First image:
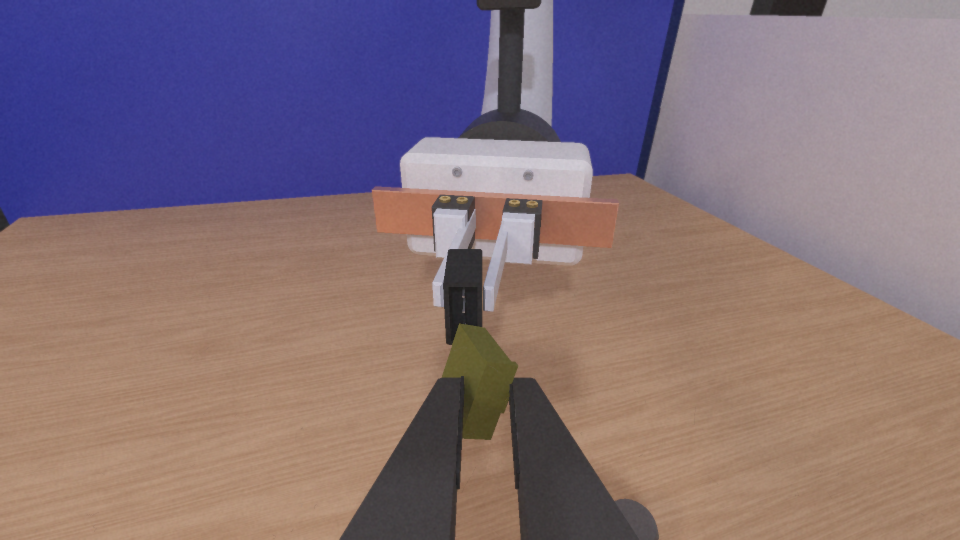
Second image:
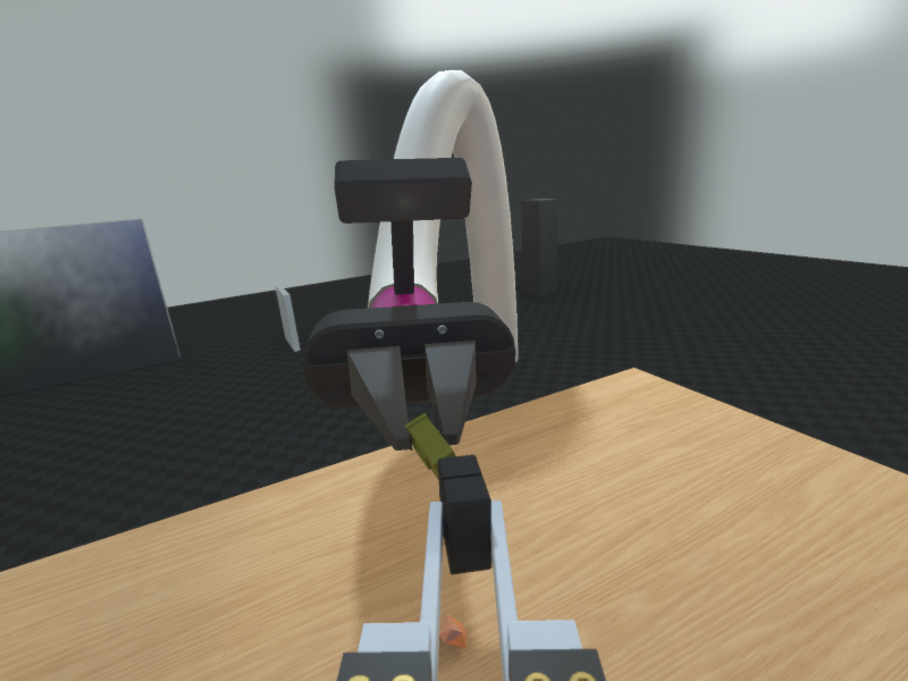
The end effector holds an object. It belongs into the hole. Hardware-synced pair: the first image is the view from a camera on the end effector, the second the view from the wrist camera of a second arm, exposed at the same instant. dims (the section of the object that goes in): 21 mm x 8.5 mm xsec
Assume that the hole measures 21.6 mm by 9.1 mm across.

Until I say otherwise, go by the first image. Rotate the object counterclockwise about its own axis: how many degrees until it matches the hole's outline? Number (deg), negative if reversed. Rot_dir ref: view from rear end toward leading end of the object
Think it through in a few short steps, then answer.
Across its leading end, its midline runs from (448, 354) to (474, 357)
Matched to the hole, that would run from (448, 359) to (474, 353)
So it's rolled about 21° clockwise
Final answer: 21

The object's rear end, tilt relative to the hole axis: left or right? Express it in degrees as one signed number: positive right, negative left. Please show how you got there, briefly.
Leading end at (461, 356)
20 mm back along its center line: (483, 393)
If it were straight, that would be at (458, 406)
The difference has a component of 24.3 px right
At about 3.78 px/mm, that's 24.3 / 3.78 = 6.4 mm
Its rear end leans asin(6.4 / 20) = 19° that way, so its leading end points left
Final answer: 19

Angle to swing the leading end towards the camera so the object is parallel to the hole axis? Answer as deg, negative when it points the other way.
11

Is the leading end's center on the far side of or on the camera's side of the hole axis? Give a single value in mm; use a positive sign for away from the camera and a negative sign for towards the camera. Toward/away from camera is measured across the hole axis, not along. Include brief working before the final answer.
The first image: leading end at (461, 356), hole at (463, 314)
The second image: leading end at (452, 475), hole at (457, 489)
Let g be the gap along the axis, d the offset away from the first image's camera, and s the offset to the right in the first image
s ≈ 0.1 mm
In the first image it looks 12.5 mm out along the axis: 0.58 g + 0.81 d = 12.5
In the second image it looks 5.0 mm out along the axis: 0.6 g - 0.8 d + 0.09 s = 5.0
Solving: g = 14.8 mm, d = 4.8 mm
Final answer: 4.8

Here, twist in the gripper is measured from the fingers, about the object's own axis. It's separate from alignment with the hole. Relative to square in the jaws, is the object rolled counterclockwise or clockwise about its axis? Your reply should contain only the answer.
Clockwise
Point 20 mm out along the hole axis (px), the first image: (461, 355)
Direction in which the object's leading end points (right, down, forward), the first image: [-0.33, -0.33, 0.88]
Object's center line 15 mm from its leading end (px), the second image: (434, 450)
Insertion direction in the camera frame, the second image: [0.15, 0.31, -0.94]
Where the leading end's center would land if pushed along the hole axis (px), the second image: (458, 501)
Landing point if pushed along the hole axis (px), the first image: (463, 326)
